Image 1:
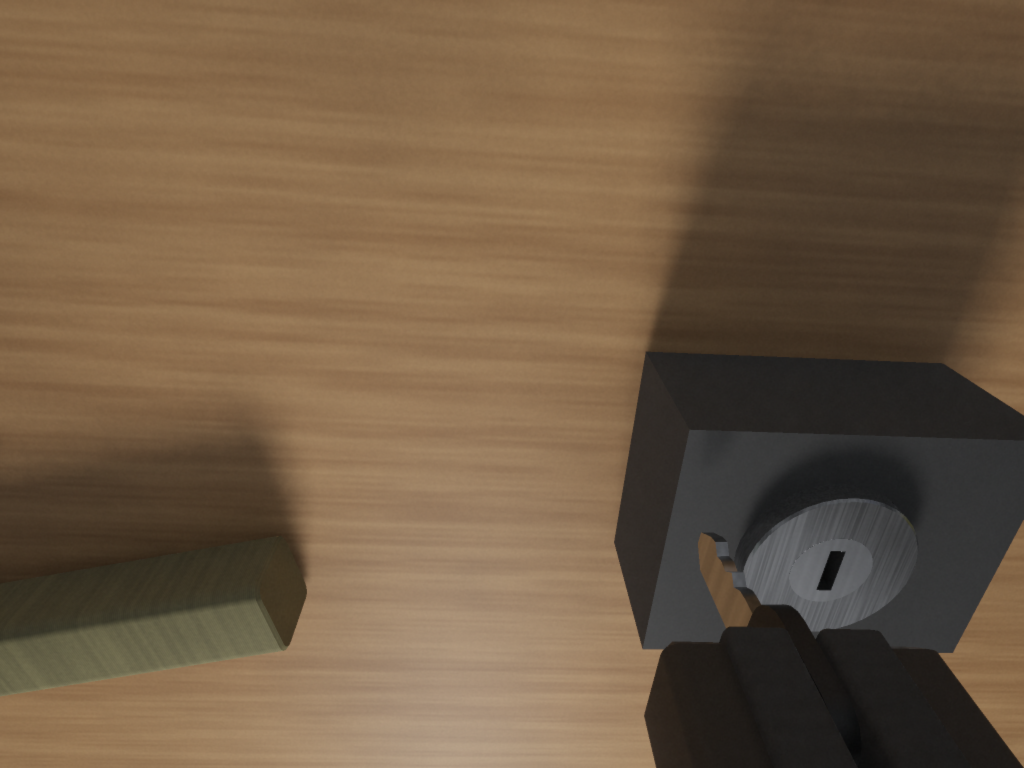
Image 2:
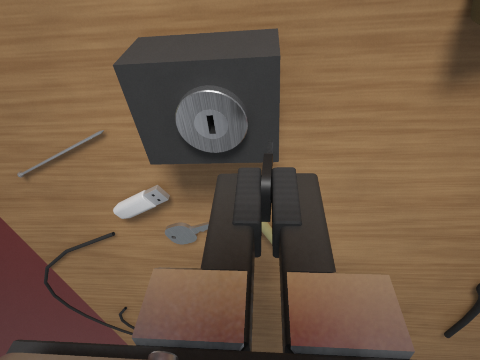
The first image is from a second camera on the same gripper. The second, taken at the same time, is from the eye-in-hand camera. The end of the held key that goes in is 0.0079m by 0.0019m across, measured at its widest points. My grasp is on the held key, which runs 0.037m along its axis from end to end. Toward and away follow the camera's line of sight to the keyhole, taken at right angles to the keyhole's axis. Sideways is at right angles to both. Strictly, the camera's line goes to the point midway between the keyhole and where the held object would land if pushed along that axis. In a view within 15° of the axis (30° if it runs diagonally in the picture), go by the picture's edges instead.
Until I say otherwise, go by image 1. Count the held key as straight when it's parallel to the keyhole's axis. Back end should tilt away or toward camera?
toward

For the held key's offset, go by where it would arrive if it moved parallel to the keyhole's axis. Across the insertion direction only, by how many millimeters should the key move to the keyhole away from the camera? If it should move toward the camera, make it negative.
+20.6 mm

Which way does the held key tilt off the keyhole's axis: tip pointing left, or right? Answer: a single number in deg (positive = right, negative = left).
-0.1

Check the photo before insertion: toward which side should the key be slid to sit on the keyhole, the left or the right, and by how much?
The right, 14.6 mm

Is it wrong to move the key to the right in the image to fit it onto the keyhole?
No

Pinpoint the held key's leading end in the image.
[705, 537]

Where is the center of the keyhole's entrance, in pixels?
[830, 570]

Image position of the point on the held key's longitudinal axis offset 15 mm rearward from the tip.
[743, 617]

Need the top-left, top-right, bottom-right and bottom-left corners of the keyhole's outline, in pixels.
[830, 550], [845, 551], [830, 590], [815, 589]

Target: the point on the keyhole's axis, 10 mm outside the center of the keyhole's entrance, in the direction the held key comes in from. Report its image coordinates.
[862, 617]

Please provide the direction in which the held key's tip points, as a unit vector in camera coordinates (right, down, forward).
[-0.08, -0.51, 0.85]

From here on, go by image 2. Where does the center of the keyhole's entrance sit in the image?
[211, 124]

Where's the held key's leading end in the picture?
[270, 142]

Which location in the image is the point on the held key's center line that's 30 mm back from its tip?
[266, 191]

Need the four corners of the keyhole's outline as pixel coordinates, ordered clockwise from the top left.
[206, 115], [212, 115], [215, 133], [209, 133]

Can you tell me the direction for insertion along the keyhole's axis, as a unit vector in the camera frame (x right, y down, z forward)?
[0.06, -0.69, 0.72]

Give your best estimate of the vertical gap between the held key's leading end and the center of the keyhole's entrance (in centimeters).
0.21 cm

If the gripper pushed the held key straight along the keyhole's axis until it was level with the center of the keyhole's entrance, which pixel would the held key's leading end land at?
[270, 139]

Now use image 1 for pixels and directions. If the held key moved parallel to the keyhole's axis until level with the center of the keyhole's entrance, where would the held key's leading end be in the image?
[701, 529]

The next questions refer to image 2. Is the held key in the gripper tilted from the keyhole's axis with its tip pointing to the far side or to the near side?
far side

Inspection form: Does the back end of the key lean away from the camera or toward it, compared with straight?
The back end leans 3.6° toward the camera.
